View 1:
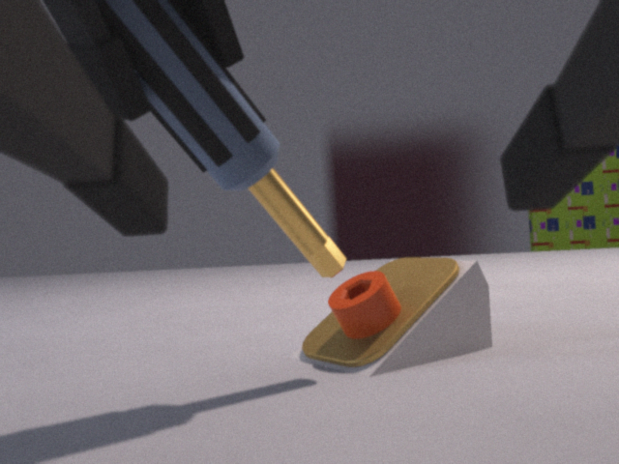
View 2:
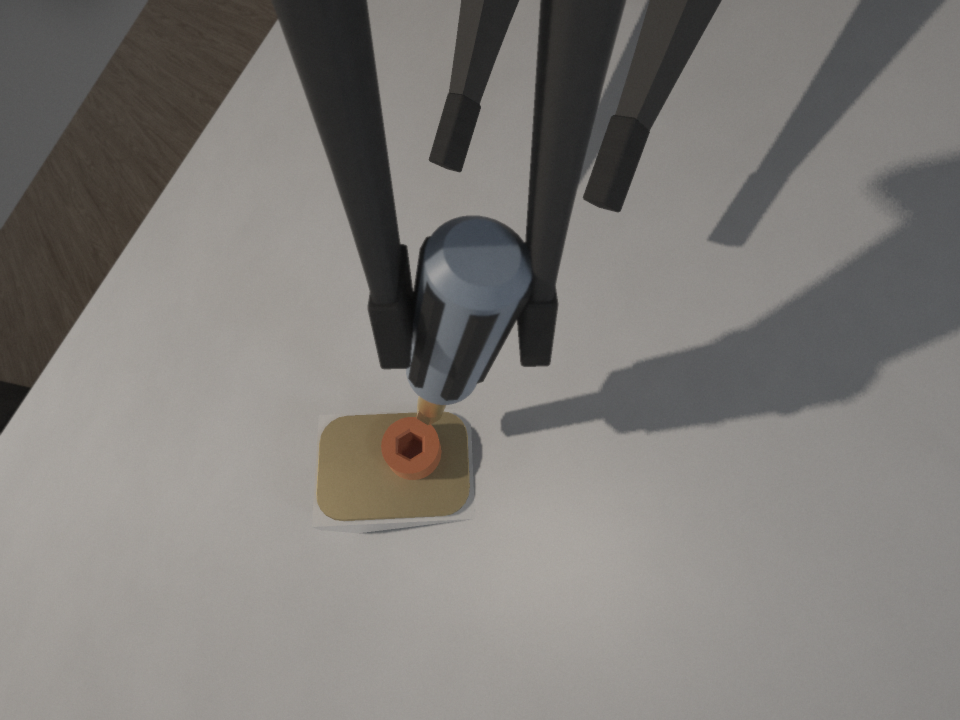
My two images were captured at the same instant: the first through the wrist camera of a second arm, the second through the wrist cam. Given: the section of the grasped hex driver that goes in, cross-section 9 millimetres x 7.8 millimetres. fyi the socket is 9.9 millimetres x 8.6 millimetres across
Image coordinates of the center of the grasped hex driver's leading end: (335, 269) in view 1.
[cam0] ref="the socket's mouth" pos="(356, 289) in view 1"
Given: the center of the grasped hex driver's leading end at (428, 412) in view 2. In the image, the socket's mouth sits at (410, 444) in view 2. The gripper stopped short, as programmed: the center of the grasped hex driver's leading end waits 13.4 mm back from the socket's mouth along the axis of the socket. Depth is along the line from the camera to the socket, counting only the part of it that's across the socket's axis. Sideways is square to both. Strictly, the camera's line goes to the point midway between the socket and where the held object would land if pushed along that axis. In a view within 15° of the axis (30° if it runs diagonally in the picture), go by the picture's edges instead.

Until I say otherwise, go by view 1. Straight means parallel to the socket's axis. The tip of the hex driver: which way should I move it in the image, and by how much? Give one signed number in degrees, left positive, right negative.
9°
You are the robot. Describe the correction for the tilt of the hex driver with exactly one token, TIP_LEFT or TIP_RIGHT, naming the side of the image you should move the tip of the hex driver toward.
TIP_LEFT
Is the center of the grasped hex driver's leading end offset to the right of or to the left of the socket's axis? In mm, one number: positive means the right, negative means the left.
-2.7
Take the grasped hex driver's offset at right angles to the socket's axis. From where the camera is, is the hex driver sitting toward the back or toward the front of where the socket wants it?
front
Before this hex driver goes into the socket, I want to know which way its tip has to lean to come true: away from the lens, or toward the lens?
Toward the lens
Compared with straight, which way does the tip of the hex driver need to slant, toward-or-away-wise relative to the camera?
Toward the camera
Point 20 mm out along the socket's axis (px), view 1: (327, 237)
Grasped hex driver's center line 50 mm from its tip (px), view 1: (228, 138)
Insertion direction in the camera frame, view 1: [0.47, 0.84, 0.29]
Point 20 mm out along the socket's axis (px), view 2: (402, 429)
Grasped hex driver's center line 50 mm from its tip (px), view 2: (447, 356)
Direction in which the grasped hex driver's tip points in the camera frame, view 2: [-0.18, 0.37, 0.91]
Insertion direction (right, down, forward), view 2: [0.00, 0.38, 0.92]
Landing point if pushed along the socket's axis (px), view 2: (431, 424)
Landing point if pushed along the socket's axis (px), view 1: (355, 305)
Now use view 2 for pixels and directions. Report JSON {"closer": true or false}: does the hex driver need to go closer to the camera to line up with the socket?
{"closer": true}
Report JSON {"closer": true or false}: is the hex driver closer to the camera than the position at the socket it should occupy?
{"closer": false}
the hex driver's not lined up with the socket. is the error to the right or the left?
to the right
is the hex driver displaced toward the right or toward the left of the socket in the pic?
toward the right
